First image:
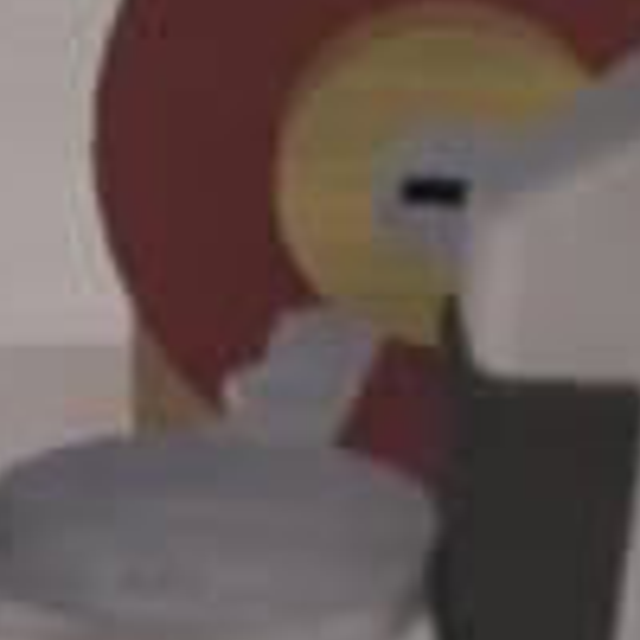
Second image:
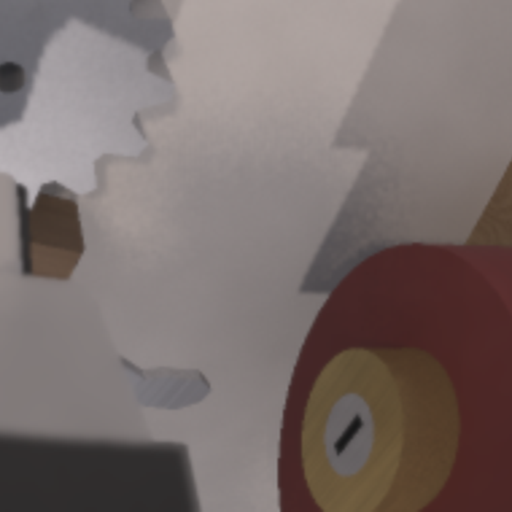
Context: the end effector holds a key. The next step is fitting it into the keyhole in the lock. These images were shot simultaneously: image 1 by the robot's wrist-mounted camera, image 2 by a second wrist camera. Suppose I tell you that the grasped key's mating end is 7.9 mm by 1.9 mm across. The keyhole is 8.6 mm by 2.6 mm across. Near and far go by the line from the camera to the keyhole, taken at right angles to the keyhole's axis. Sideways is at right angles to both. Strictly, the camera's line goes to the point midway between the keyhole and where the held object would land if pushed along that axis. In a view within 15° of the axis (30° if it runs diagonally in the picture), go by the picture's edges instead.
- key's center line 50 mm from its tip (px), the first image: (149, 625)
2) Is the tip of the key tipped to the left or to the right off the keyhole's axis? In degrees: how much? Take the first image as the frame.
right, 10°
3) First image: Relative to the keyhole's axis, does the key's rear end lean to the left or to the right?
left
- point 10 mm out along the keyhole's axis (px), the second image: (294, 436)
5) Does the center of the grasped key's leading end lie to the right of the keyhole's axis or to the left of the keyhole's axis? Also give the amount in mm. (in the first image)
left, 10.1 mm
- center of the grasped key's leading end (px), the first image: (330, 320)
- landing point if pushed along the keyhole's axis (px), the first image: (330, 194)
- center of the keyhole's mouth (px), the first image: (453, 192)
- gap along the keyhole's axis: 29.2 mm
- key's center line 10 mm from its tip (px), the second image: (144, 382)
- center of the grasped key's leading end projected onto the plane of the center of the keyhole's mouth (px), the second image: (377, 391)
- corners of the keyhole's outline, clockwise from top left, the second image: (358, 412), (363, 424), (338, 456), (333, 444)
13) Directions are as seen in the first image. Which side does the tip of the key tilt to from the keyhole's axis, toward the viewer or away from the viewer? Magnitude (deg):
away, 5°
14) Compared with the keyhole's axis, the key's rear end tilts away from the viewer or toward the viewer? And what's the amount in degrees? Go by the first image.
toward, 5°
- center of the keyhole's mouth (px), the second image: (348, 434)
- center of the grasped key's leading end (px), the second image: (205, 390)
